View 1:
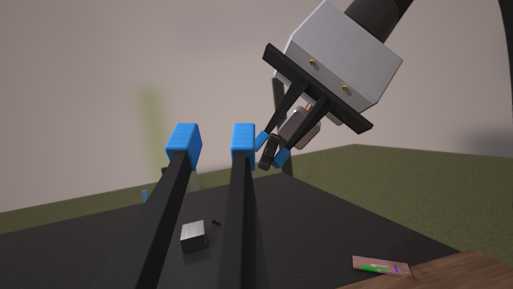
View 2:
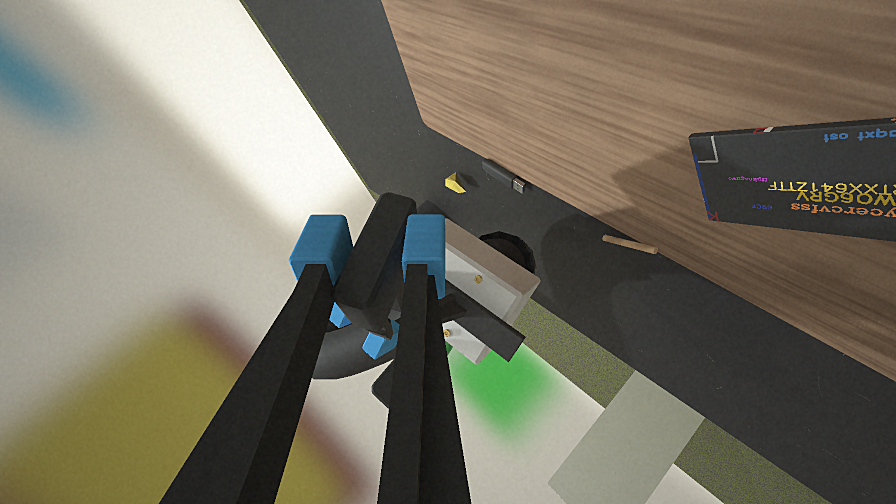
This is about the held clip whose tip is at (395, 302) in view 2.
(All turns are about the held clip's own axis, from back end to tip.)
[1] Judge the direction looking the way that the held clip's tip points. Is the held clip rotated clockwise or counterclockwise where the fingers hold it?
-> Clockwise

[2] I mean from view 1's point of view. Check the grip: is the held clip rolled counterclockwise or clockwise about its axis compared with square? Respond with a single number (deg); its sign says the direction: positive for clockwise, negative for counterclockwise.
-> -17.8

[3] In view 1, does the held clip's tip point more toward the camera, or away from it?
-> Toward

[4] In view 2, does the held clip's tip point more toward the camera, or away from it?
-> Away
